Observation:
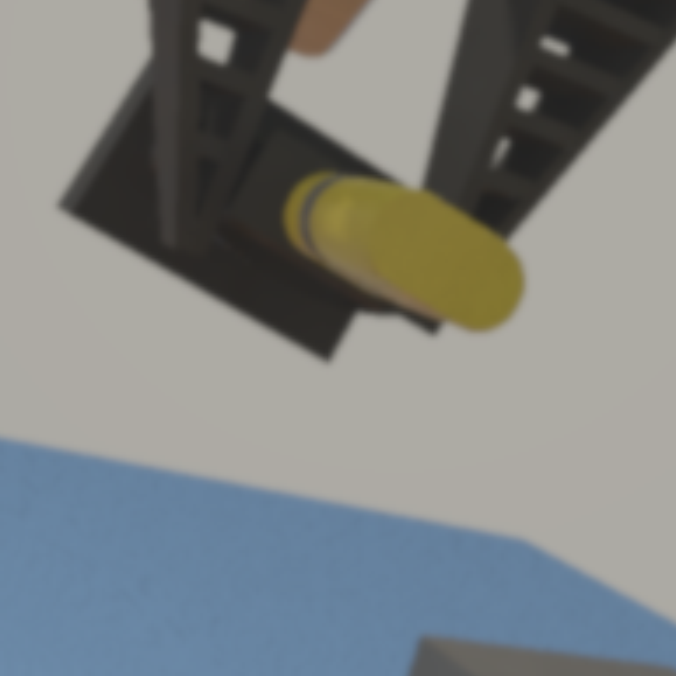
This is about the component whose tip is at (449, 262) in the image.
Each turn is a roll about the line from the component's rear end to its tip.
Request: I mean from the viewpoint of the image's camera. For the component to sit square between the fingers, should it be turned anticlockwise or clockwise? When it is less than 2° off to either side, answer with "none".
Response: anticlockwise
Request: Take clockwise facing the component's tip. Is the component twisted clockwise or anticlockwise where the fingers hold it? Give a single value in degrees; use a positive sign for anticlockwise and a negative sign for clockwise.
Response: -12.2
